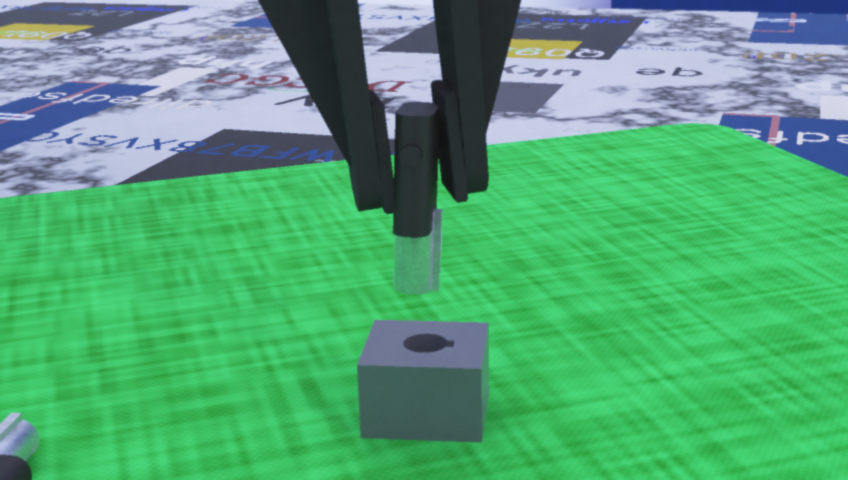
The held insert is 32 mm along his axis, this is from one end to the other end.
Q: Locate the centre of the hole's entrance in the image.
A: (425, 343)
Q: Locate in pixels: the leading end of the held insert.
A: (413, 288)
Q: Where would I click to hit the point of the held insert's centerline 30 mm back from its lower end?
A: (417, 117)
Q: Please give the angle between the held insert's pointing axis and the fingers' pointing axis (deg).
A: 9°
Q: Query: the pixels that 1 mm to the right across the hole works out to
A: 5.6
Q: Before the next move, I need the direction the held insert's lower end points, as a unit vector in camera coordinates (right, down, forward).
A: [-0.03, 0.96, 0.27]
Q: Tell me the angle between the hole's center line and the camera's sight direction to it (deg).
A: 65°
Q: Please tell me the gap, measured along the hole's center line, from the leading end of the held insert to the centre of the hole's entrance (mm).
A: 10.6 mm
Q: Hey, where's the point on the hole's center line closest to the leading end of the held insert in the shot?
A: (423, 287)
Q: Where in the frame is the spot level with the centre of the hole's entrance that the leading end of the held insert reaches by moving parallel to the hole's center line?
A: (415, 343)
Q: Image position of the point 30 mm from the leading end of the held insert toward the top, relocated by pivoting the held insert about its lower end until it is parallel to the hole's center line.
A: (408, 120)
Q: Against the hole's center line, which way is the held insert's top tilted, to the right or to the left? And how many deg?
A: Right, 3°
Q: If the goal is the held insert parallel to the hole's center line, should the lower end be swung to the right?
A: Yes
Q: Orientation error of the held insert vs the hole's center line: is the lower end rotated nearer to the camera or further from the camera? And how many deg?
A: Nearer, 4°
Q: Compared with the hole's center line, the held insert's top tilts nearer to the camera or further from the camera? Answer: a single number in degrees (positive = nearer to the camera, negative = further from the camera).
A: -4
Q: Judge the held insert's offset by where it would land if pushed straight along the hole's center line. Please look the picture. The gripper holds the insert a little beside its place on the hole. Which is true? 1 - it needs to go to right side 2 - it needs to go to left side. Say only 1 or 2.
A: 1
